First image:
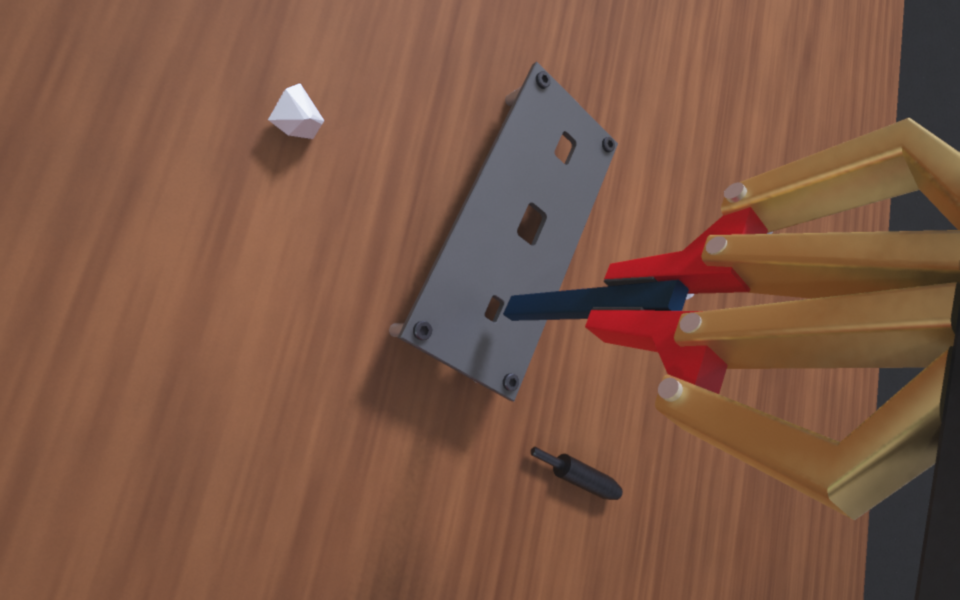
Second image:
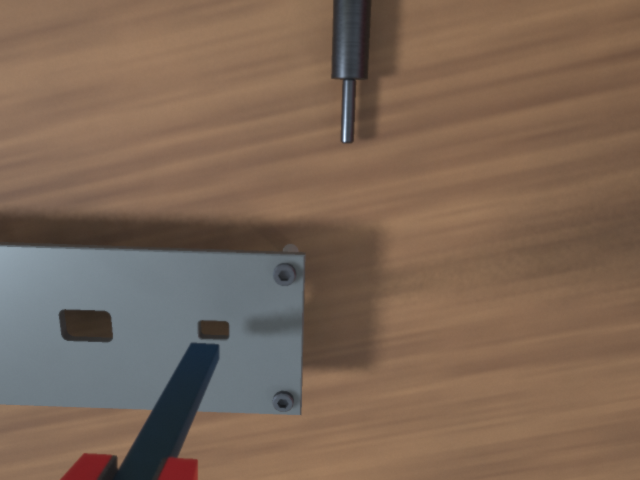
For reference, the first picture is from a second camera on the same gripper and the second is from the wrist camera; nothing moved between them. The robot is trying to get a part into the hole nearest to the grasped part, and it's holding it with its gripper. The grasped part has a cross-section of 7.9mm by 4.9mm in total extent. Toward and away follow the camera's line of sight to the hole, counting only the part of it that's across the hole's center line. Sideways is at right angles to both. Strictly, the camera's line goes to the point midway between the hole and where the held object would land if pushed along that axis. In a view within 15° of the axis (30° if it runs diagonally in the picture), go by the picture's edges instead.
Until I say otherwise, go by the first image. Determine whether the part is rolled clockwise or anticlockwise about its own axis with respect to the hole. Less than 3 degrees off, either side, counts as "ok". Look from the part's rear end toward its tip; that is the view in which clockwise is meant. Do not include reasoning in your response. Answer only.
ok
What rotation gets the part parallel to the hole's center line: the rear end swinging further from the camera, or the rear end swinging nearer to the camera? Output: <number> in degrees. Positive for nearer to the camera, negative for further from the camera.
-1
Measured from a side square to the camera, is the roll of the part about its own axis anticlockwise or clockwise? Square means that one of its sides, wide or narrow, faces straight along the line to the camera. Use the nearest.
Clockwise
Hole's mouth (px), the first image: (494, 309)
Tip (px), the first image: (512, 308)
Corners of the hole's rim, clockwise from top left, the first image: (493, 294), (505, 302), (496, 323), (483, 316)
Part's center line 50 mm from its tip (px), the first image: (622, 301)
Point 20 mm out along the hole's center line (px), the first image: (528, 307)
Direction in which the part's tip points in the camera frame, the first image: [-0.53, 0.05, 0.85]
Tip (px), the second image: (204, 351)
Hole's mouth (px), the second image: (213, 330)
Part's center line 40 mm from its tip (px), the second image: (150, 461)
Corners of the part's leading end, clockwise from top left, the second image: (189, 342), (219, 343), (219, 360), (190, 358)
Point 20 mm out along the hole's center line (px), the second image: (195, 366)
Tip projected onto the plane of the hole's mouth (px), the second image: (214, 331)
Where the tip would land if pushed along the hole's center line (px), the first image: (493, 309)
